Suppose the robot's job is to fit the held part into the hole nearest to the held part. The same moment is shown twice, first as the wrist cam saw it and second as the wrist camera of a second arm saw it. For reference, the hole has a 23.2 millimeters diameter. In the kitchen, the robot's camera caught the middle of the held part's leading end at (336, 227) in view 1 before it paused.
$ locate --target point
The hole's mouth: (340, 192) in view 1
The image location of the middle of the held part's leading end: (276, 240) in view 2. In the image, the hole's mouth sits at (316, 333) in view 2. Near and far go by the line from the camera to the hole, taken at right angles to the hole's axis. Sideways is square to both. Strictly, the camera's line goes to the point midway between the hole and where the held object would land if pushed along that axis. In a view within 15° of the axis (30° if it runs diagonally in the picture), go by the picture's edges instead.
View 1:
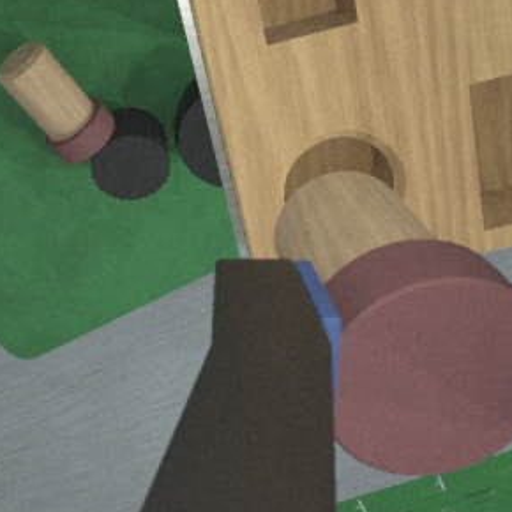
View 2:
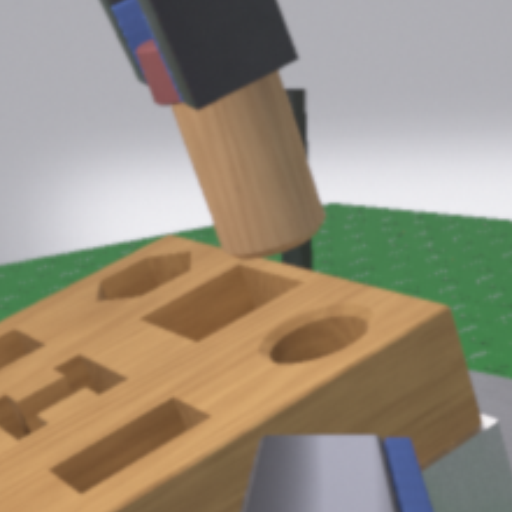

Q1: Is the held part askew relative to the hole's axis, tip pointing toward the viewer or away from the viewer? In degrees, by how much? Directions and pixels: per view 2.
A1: 3° toward
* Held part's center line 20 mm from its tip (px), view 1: (371, 281)
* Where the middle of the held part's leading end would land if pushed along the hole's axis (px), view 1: (308, 178)
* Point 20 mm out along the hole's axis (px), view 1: (365, 230)
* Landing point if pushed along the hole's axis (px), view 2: (313, 348)
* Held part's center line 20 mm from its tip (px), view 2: (245, 150)
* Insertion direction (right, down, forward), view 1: [0.00, -0.37, 0.93]

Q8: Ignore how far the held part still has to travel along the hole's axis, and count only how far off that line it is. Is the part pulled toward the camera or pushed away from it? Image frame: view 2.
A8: pulled

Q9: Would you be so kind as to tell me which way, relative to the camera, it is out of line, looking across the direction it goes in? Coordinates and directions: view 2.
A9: Toward the camera
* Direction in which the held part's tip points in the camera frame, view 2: [0.32, 0.88, 0.36]
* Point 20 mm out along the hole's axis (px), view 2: (288, 253)
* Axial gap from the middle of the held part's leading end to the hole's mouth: 26.2 mm

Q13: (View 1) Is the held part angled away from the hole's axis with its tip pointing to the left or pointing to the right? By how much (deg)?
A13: 2° left
